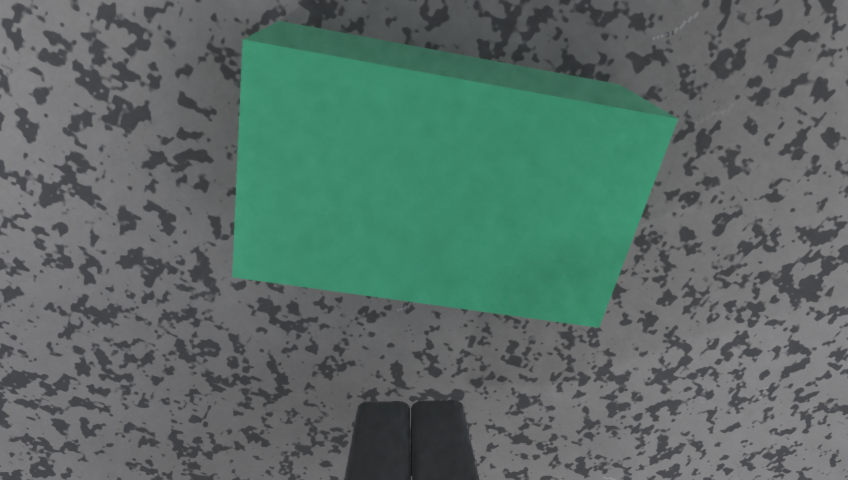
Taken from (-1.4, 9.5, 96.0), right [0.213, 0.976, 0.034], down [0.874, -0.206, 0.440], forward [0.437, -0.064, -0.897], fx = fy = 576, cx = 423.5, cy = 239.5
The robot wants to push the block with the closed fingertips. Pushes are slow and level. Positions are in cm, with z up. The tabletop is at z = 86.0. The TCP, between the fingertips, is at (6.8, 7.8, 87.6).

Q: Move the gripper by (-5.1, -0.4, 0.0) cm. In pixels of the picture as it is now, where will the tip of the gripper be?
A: (314, 210)

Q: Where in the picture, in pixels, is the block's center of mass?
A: (439, 174)

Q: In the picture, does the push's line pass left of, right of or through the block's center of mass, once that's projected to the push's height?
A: Left of it

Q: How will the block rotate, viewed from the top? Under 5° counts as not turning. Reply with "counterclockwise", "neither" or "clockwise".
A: clockwise

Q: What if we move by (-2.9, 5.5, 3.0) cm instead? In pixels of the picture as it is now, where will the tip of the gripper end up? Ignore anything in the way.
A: (812, 370)

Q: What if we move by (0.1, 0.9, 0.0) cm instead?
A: (458, 438)

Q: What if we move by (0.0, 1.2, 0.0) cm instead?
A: (471, 431)

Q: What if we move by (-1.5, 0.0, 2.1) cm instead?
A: (390, 476)
